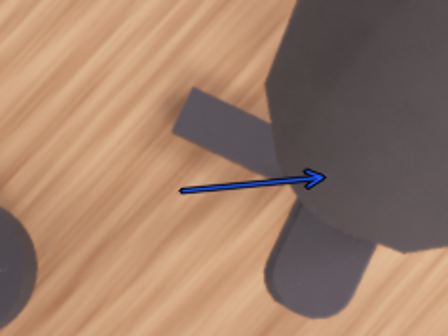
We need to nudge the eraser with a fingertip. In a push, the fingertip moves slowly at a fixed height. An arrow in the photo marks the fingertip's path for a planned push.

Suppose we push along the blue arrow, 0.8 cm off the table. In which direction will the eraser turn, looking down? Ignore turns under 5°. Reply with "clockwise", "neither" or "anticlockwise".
anticlockwise
